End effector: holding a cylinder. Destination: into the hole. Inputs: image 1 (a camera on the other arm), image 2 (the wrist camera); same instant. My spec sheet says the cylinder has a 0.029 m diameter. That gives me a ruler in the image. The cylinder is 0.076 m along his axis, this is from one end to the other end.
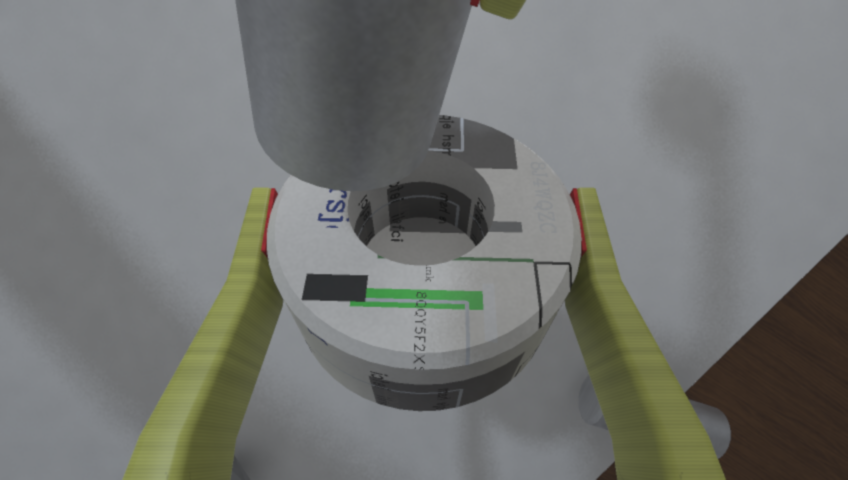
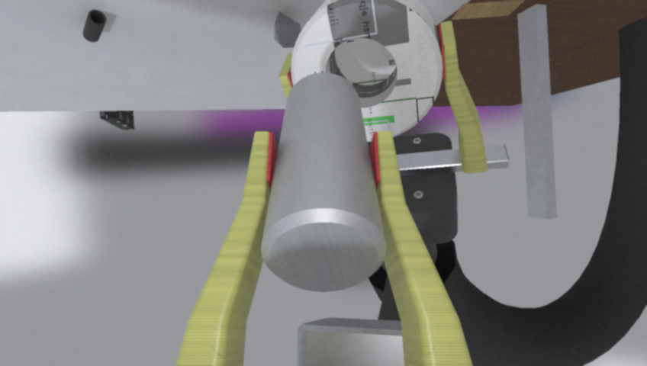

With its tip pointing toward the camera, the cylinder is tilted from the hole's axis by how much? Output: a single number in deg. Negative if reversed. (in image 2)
-4

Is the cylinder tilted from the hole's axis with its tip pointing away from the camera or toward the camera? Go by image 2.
Away

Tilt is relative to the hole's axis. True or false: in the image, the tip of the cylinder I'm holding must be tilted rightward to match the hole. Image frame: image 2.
True

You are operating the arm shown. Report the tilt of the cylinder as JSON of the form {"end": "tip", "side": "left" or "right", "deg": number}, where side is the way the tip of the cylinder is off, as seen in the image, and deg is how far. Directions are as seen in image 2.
{"end": "tip", "side": "left", "deg": 11}

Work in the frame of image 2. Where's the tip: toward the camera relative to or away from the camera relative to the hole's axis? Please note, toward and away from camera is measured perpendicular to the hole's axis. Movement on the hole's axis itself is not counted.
Away
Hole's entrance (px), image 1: [421, 203]
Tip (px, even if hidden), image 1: [345, 130]
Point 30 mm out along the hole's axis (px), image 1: [421, 80]
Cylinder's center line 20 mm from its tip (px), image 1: [353, 22]
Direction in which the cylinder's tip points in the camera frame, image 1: [-0.20, 0.53, 0.83]
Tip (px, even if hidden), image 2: [323, 106]
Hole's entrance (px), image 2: [360, 75]
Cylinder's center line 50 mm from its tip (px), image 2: [323, 187]
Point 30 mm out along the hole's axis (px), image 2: [350, 108]
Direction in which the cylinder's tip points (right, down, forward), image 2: [0.00, -0.63, 0.77]
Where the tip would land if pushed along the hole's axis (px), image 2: [332, 83]
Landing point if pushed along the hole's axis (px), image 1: [359, 209]

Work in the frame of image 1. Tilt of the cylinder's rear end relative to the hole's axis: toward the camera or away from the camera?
Toward

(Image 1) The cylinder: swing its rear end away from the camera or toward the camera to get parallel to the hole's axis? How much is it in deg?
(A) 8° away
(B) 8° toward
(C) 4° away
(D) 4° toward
C
